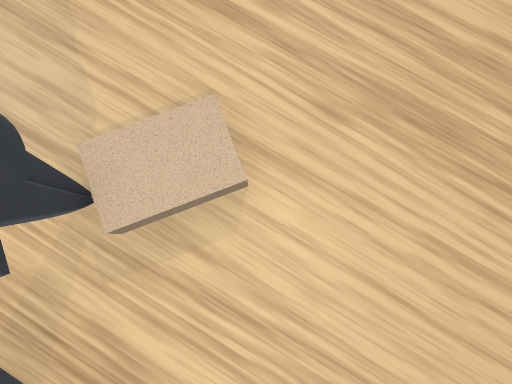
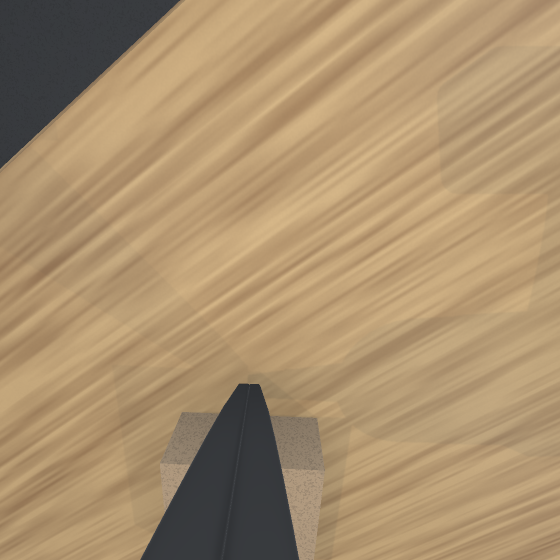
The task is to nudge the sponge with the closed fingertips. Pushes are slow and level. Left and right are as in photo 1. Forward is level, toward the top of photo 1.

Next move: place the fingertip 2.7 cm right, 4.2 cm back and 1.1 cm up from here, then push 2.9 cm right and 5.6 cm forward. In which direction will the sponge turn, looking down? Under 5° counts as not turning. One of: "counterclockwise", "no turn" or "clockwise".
clockwise
